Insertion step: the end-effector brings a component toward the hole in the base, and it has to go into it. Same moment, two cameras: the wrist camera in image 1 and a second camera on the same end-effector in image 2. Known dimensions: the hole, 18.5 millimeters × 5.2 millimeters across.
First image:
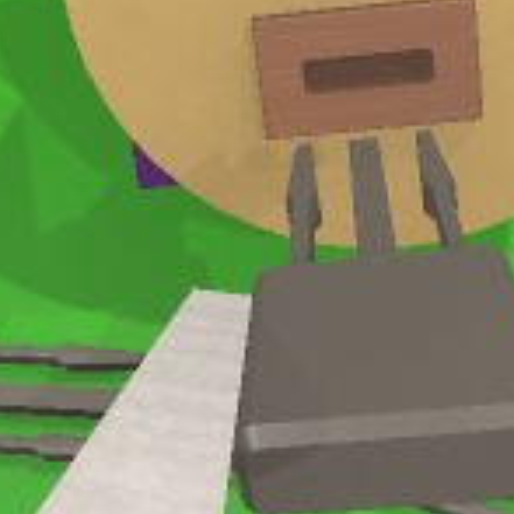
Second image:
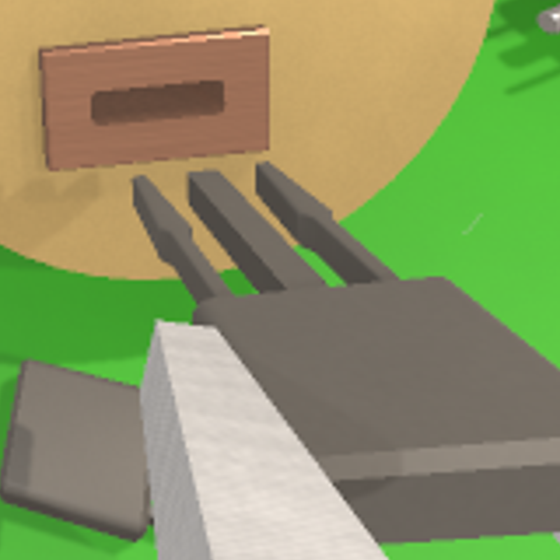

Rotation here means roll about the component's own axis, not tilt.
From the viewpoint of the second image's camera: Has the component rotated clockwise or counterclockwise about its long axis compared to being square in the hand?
Counterclockwise
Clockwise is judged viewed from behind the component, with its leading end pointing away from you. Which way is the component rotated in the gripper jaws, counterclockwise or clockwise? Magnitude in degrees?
Counterclockwise, 15°
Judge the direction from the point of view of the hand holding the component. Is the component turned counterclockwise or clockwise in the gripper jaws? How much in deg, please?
Counterclockwise, 15°
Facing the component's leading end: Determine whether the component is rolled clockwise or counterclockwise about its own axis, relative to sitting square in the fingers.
Clockwise
